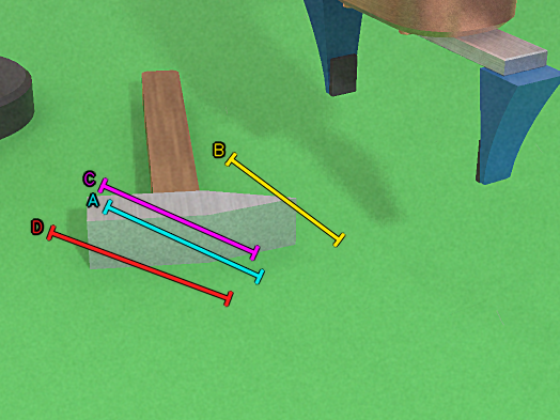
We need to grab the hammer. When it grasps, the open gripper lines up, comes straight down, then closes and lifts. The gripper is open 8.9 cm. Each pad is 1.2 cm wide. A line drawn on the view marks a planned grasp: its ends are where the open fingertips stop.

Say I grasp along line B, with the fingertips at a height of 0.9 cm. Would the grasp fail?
Yes
